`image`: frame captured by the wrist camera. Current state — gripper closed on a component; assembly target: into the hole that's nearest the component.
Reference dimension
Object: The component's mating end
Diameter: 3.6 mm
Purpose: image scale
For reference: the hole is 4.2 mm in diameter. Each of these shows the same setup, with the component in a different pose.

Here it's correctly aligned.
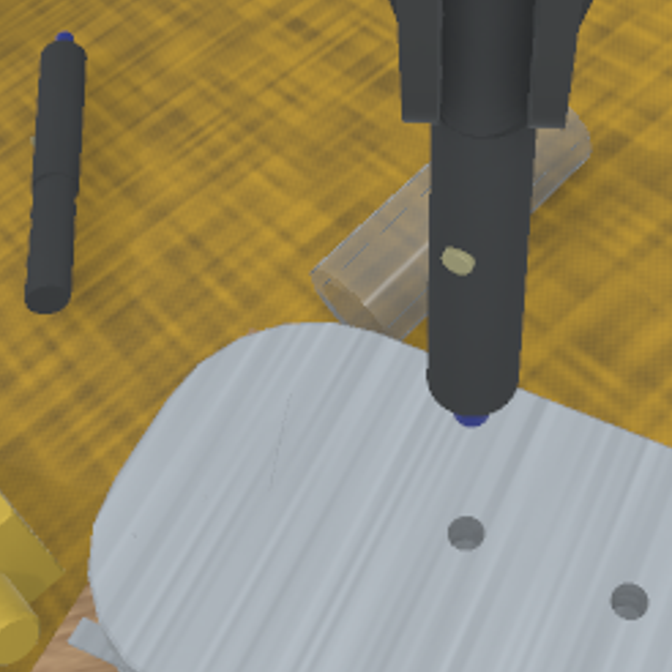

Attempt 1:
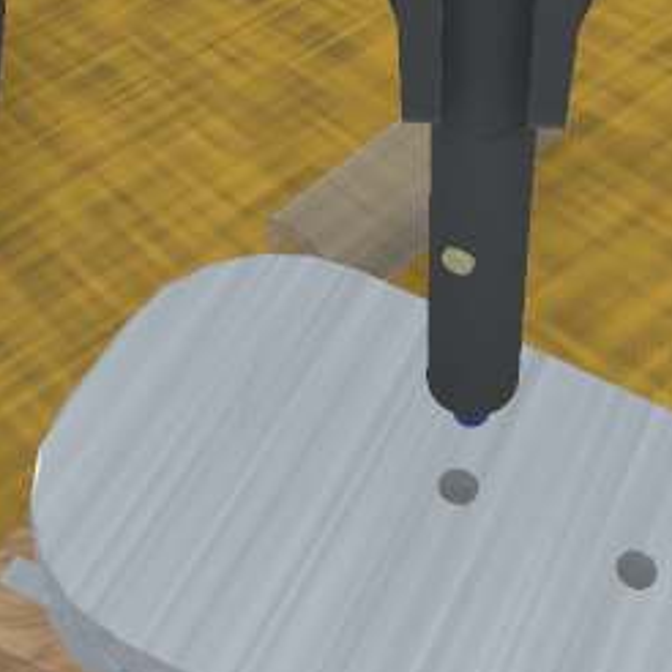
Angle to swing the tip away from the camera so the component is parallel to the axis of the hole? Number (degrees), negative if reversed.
-5
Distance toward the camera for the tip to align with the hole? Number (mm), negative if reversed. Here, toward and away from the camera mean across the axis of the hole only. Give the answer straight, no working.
3.5
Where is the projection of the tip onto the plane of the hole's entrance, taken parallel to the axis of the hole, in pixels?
(459, 455)
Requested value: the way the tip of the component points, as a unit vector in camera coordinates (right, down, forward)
[-0.06, 0.67, 0.74]
